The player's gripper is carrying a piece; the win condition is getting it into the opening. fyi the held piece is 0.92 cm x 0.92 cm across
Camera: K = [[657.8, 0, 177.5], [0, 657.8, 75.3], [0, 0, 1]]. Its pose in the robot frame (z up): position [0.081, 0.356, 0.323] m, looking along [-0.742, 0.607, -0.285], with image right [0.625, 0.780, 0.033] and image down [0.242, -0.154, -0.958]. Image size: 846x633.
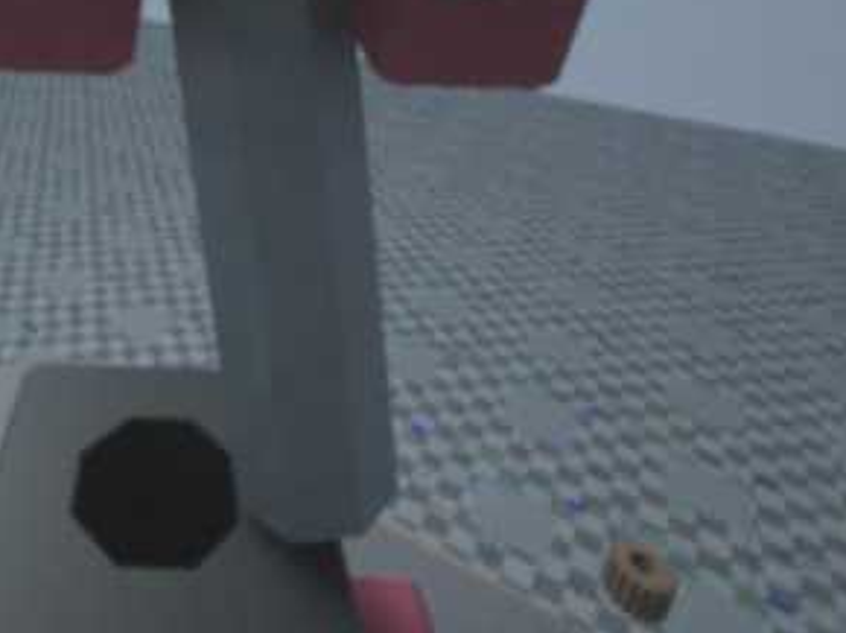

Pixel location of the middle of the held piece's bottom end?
(312, 473)
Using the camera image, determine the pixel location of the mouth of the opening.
(159, 483)
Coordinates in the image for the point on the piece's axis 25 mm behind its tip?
(264, 65)
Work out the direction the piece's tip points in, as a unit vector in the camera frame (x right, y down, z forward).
[0.14, 0.98, 0.17]
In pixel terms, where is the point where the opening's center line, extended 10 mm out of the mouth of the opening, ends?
(164, 344)
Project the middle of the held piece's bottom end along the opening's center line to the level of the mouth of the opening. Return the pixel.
(310, 488)
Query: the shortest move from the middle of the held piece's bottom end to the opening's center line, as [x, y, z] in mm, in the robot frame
[-5.8, -7.1, 0.0]
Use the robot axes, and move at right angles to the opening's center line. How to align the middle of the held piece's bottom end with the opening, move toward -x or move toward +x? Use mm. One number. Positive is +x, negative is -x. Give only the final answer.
-5.8
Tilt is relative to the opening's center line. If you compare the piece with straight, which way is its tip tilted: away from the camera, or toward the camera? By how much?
Toward the camera, 5.1 degrees
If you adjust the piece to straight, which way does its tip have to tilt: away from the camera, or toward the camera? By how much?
Away from the camera, 5.1 degrees
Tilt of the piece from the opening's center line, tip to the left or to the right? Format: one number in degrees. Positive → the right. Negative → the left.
+10.6
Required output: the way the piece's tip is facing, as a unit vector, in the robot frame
[0.20, 0.06, -0.98]
